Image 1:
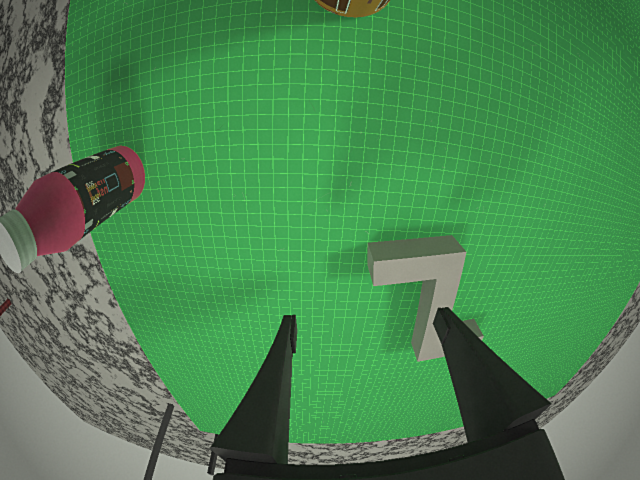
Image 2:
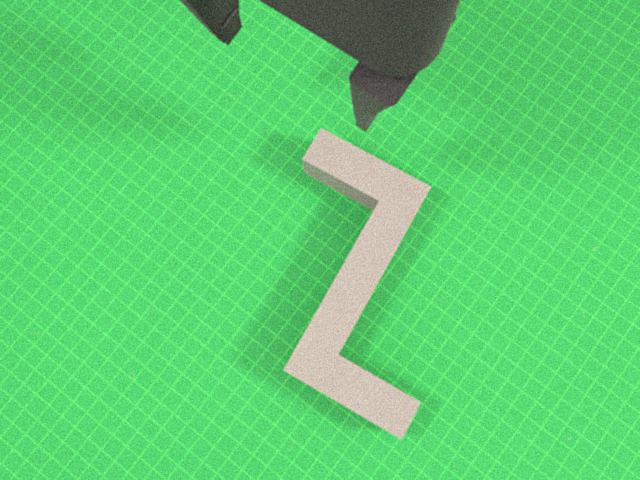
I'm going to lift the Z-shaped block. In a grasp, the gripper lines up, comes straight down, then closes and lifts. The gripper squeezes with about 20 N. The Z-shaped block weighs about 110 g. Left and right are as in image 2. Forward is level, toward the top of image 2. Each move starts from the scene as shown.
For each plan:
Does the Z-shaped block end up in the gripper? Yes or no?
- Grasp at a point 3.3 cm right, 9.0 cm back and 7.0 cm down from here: Yes
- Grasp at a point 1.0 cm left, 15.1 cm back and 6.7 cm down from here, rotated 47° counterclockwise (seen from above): No
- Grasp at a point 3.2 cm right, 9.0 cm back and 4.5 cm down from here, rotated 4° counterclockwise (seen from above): No
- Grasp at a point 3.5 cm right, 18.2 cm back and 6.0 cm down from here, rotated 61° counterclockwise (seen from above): No
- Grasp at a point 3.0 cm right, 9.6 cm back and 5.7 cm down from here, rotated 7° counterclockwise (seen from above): Yes
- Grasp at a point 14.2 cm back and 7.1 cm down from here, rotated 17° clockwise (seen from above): No
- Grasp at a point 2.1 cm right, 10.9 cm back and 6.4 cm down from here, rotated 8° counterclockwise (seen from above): Yes
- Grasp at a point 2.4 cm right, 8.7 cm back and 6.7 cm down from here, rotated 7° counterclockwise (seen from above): Yes
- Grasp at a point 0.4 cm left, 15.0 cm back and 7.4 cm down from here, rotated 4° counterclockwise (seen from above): No
